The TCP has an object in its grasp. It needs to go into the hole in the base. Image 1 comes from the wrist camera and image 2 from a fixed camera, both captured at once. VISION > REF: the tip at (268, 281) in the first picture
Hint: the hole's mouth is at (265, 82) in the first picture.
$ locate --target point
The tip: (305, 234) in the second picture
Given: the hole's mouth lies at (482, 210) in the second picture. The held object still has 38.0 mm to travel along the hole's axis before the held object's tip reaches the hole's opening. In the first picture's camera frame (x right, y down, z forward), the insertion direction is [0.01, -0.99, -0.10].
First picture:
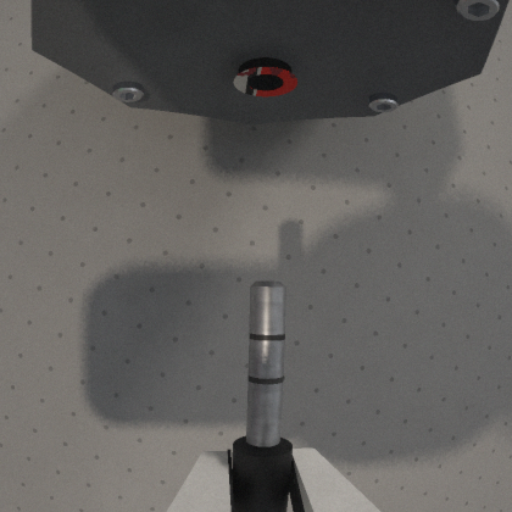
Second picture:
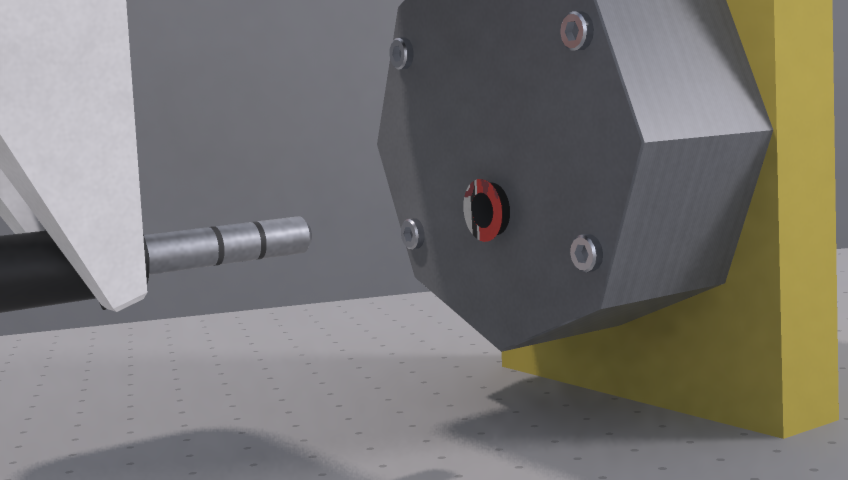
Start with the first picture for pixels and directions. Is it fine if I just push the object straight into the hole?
Yes. It's lined up and straight, so push it straight in.
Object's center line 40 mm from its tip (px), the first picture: (260, 491)
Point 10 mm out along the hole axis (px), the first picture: (267, 128)
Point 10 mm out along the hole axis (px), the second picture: (439, 215)
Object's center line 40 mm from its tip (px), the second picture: (72, 264)
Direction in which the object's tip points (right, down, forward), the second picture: [0.82, -0.12, 0.56]
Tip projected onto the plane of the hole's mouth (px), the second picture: (482, 210)
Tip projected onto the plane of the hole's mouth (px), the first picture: (265, 82)
